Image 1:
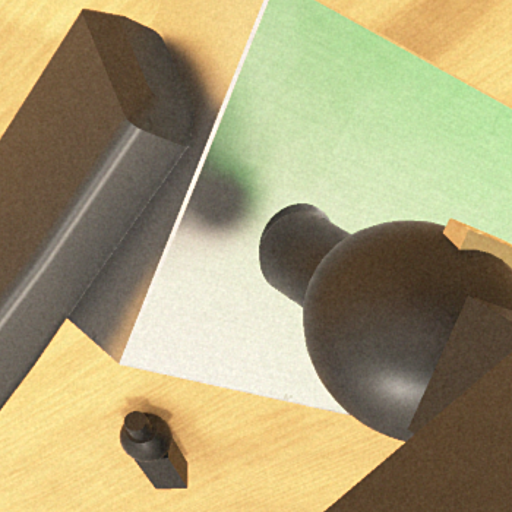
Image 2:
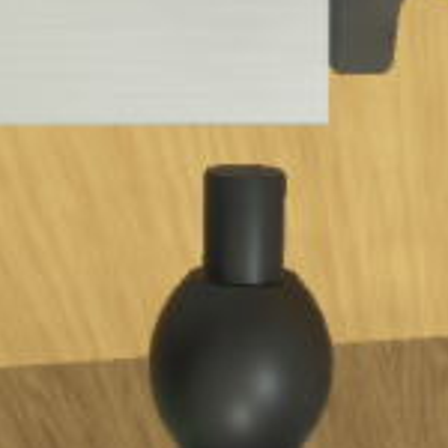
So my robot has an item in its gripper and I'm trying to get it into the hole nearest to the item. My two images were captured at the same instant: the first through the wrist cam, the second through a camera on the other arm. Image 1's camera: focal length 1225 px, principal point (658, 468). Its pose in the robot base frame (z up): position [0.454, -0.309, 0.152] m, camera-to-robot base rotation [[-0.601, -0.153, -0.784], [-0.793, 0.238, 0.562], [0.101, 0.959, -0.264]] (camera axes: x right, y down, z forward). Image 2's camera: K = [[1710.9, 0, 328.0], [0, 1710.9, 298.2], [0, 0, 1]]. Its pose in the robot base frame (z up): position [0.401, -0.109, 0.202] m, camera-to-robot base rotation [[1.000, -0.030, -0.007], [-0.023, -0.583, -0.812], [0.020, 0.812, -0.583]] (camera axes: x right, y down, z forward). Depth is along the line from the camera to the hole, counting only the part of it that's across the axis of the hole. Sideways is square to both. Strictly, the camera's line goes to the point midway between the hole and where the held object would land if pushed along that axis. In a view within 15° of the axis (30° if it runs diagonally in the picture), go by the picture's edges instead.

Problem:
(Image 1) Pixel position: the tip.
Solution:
(296, 251)
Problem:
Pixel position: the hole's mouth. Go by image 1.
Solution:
(297, 244)
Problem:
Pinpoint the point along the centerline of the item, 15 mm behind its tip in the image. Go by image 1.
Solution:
(397, 316)
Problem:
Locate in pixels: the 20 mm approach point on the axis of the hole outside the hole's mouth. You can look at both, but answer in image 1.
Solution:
(422, 322)
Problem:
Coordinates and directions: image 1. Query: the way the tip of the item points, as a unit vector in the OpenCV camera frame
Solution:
[-0.71, -0.45, 0.55]
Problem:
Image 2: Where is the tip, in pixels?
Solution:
(245, 170)
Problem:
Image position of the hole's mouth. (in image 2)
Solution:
(195, 100)
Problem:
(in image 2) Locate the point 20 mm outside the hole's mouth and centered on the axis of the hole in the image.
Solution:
(199, 316)
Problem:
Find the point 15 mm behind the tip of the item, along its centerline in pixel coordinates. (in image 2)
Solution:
(241, 330)
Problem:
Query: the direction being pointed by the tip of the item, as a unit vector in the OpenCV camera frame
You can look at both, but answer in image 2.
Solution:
[0.03, -0.97, -0.24]
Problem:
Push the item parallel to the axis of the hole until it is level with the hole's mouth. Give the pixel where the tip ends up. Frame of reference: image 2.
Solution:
(244, 99)
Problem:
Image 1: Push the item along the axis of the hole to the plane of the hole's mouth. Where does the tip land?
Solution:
(259, 227)
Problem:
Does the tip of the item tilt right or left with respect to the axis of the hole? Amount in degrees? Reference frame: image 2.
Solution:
2° right
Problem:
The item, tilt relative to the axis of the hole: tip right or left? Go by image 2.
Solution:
Right
